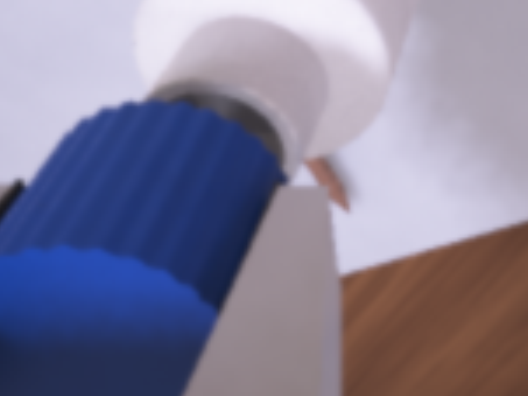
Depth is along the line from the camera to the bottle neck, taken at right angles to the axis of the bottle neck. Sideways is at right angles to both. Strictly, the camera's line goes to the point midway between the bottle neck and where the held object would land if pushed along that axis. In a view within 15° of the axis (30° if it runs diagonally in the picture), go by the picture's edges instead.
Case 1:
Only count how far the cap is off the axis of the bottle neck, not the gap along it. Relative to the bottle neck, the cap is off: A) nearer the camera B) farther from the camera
A
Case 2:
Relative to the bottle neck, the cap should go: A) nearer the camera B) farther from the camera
B
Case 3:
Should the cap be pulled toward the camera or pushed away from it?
pushed
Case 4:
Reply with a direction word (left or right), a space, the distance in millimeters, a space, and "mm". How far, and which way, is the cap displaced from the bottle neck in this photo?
left 1.6 mm
